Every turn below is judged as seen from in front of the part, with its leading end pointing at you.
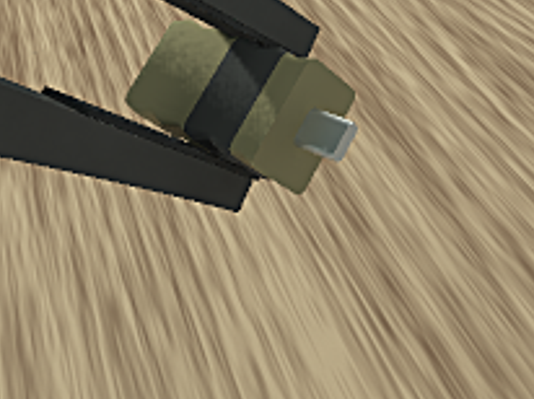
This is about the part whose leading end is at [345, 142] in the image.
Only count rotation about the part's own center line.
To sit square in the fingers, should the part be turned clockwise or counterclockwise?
Counterclockwise
